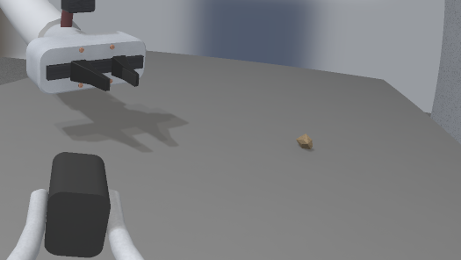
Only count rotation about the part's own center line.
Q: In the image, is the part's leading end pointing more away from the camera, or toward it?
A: away
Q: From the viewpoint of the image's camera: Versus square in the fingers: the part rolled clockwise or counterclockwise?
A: clockwise
